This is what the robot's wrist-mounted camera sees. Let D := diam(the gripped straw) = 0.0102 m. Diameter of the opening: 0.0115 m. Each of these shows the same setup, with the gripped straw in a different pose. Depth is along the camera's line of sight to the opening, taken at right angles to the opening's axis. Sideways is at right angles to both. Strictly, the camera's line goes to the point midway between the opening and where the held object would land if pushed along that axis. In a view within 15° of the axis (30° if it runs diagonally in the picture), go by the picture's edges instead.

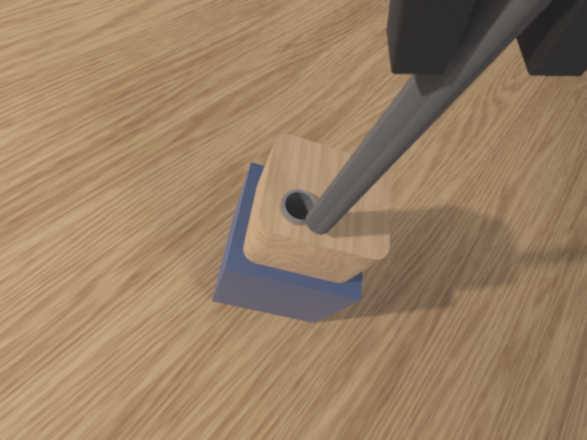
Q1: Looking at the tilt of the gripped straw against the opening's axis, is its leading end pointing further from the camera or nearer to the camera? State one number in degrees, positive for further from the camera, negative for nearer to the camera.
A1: 0.0
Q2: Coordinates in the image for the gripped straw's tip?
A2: (319, 221)
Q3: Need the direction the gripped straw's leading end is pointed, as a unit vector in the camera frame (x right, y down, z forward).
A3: [-0.28, 0.41, 0.87]

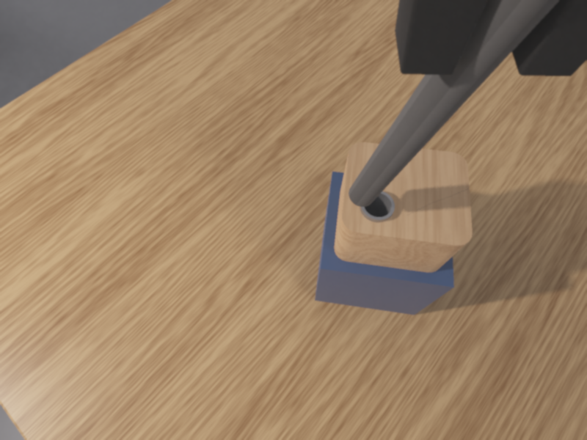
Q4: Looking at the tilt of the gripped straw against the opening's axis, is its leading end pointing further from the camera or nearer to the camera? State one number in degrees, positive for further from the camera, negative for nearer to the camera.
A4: 7.2
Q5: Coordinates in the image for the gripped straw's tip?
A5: (361, 194)
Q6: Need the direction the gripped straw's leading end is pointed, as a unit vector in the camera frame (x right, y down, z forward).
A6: [-0.09, 0.27, 0.96]

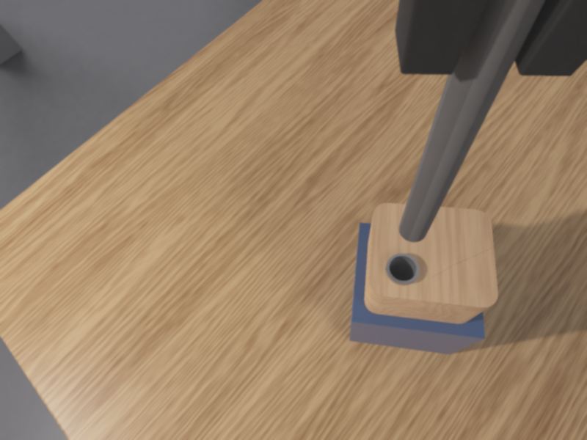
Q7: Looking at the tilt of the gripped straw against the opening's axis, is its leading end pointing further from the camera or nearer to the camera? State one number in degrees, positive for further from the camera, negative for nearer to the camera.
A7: 0.0
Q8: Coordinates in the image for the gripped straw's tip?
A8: (412, 229)
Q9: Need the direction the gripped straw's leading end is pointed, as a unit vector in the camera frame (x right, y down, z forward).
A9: [0.12, 0.44, 0.89]

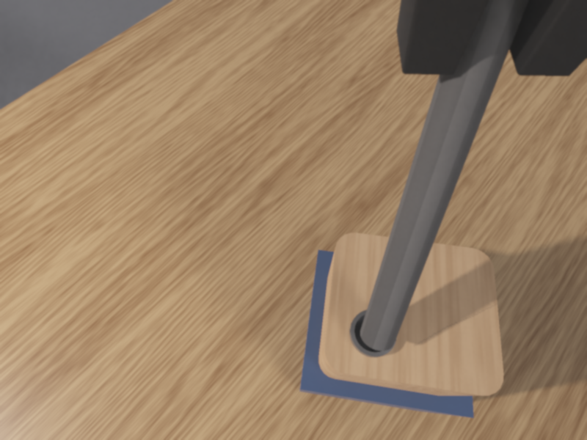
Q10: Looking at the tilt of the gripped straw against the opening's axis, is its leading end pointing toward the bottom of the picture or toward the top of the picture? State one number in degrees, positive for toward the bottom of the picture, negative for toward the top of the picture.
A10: 31.7
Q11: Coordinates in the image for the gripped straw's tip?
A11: (377, 336)
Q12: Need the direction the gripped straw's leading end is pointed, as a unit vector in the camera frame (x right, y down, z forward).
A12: [-0.11, 0.84, 0.53]

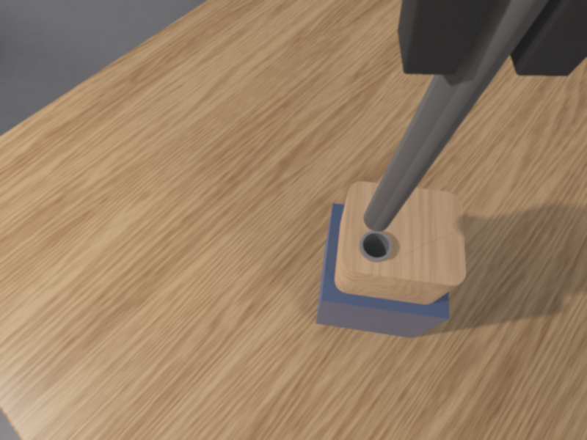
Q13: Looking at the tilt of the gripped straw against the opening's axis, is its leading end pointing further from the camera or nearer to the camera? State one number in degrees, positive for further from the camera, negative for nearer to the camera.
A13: 1.2
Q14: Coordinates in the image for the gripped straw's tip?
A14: (376, 219)
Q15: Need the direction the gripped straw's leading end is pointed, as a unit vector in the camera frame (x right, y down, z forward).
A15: [-0.03, 0.39, 0.92]
